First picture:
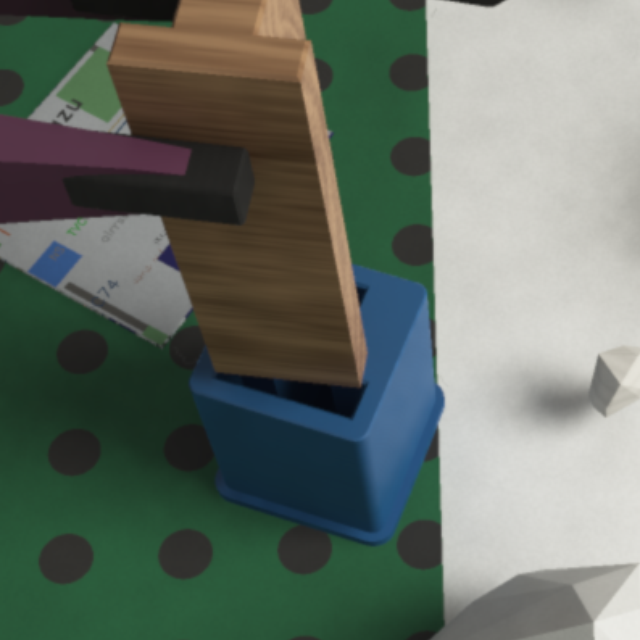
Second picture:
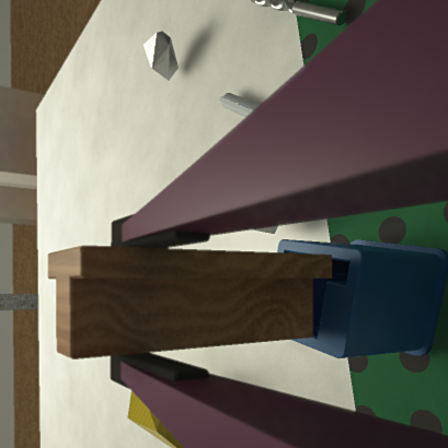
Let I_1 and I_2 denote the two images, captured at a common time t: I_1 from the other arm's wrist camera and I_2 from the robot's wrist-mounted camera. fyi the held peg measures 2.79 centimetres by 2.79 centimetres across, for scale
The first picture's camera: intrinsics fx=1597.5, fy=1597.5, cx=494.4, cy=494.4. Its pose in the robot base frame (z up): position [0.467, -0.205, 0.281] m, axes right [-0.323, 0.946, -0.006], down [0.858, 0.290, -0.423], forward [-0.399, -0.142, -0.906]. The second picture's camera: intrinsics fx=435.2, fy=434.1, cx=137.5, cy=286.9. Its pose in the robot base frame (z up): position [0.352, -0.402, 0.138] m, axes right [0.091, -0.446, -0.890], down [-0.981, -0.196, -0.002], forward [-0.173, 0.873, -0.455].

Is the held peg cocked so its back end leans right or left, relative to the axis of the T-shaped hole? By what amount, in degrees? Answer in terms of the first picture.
1 degree left
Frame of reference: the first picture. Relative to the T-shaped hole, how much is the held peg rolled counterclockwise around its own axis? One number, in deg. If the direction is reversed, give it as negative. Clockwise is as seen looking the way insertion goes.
11
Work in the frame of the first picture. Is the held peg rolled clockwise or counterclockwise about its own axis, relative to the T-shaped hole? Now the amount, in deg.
11 degrees counterclockwise
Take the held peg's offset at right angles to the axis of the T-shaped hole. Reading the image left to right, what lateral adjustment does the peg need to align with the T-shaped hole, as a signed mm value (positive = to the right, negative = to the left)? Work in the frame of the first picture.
+0.6 mm
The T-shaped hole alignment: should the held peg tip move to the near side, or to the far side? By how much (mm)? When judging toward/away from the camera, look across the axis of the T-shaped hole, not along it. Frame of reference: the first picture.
0.8 mm to the near side
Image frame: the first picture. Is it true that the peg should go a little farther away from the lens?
No
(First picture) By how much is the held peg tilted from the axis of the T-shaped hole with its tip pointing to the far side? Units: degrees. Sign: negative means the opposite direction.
-1
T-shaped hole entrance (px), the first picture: (309, 336)
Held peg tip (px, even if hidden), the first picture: (301, 318)
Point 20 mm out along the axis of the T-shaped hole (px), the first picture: (297, 280)
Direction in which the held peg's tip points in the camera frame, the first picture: [0.02, 0.44, 0.90]
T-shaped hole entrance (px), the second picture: (308, 294)
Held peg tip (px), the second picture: (299, 296)
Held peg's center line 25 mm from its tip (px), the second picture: (244, 297)
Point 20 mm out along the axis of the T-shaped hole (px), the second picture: (266, 295)
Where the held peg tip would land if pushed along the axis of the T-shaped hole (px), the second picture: (310, 296)
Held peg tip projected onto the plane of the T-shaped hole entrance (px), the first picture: (305, 333)
